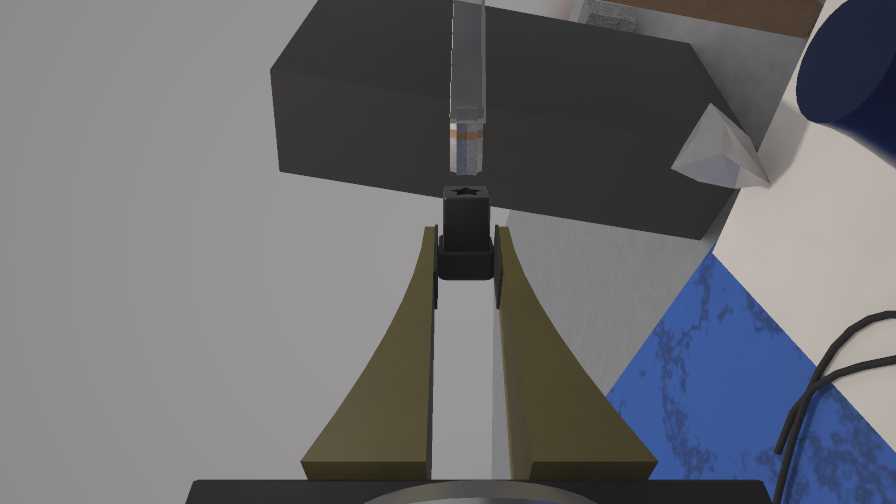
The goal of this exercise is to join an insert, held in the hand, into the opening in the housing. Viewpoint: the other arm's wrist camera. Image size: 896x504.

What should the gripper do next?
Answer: It's lined up and straight, so guide it straight in.
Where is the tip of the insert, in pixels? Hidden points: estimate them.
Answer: [466, 172]
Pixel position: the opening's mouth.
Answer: [466, 191]
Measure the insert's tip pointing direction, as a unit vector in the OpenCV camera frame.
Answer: [0.00, 0.93, 0.37]
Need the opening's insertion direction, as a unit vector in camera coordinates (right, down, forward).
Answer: [0.00, 0.93, 0.37]
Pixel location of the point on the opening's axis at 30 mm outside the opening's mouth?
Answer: [467, 80]
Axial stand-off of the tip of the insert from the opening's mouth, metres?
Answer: 0.0054 m
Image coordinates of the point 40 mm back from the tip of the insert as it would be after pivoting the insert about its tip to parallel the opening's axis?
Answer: [468, 15]
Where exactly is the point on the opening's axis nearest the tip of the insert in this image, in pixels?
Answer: [466, 172]
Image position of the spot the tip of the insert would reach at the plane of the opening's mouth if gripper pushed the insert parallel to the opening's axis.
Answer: [465, 191]
